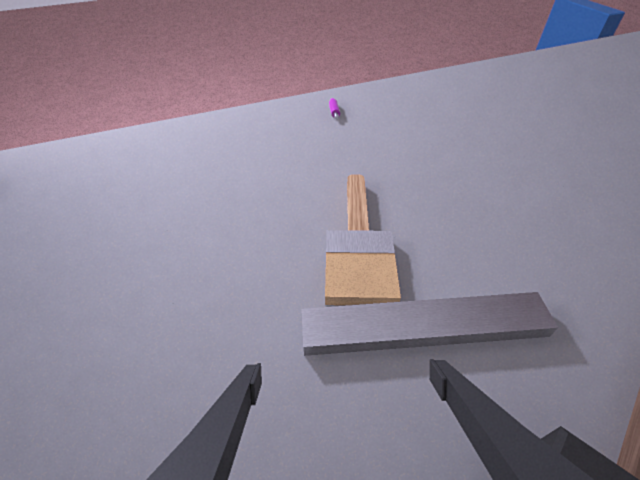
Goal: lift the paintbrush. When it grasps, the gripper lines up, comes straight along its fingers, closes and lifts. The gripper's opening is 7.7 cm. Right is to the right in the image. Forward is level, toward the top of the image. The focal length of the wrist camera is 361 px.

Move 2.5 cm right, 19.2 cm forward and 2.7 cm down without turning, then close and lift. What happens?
The fingers miss it, and close on air.

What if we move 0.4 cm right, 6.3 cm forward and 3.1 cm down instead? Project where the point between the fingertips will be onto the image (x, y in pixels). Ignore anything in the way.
[344, 294]

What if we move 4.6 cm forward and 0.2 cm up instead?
[341, 286]

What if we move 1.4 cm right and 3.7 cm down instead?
[368, 399]

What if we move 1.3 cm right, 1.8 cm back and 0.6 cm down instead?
[377, 415]
